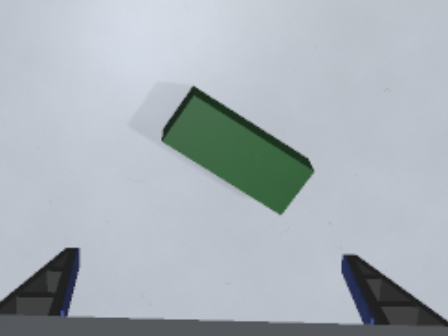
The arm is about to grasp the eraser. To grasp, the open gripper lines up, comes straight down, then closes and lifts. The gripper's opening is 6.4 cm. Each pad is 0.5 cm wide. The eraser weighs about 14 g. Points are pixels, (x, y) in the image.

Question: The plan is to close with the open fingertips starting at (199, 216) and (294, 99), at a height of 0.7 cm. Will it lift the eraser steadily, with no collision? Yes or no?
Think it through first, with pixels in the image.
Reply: Way in: clear.
The fingers overlap it by 0.6 cm from their tips.
Width at the pads: 2.2 cm
Once gripped, the pads press on it head-on.
Weight: about 14 g
Center of mass: (236, 150), 0.5 cm horizontally from the middle of where it's gripped
The pads can hold that.
Answer: Yes
